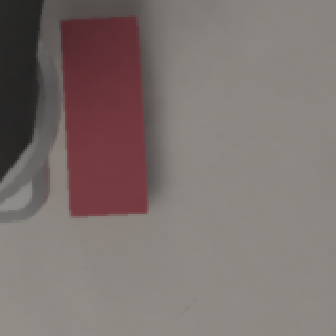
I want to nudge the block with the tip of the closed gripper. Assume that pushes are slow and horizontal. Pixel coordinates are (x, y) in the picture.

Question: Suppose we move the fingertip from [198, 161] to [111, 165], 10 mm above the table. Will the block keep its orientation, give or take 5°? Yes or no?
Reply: No
